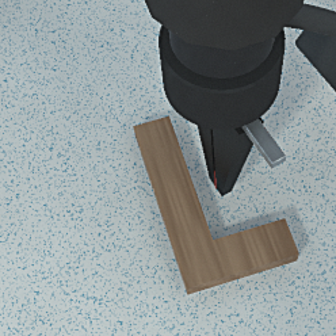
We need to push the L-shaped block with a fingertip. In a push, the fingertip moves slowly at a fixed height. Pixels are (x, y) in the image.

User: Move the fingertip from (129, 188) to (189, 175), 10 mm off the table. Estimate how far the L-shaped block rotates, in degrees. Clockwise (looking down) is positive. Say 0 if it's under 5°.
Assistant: 22
